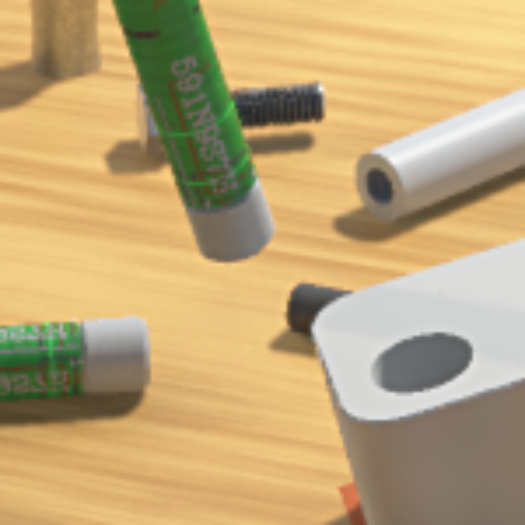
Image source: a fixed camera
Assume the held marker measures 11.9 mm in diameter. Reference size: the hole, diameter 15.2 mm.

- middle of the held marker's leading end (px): [238, 242]
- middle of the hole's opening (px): [421, 362]
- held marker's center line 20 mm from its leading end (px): [201, 135]
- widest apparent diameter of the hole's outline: 106 px
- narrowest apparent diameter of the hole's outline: 55 px
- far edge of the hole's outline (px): [413, 336]
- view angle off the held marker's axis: 55.9°
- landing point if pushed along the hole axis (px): [253, 291]
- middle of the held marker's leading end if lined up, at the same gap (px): [407, 312]
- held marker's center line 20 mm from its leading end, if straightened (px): [204, 128]
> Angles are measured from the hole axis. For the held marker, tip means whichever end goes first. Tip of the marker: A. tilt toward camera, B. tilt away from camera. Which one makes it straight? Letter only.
A
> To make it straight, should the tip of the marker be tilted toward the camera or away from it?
The tip should be tilted 5.3° toward the camera.
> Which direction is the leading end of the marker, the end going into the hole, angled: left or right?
right
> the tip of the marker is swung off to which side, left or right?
right
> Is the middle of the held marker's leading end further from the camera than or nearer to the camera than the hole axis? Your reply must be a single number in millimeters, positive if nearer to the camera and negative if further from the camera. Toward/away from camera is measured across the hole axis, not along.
-33
